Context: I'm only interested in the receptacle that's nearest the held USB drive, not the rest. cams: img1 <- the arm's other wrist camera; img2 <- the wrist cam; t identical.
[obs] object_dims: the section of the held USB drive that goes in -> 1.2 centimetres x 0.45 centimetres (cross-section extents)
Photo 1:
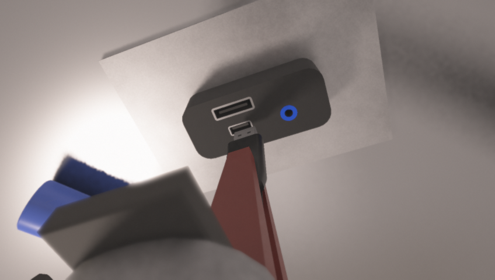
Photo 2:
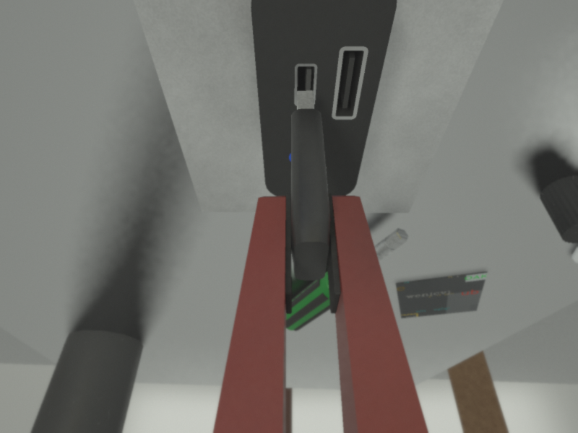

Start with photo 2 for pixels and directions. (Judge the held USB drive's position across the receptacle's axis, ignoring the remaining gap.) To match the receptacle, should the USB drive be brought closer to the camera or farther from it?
Closer
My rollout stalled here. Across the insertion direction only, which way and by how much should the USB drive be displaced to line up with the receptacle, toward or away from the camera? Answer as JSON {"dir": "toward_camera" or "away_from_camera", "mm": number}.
{"dir": "toward_camera", "mm": 2.9}
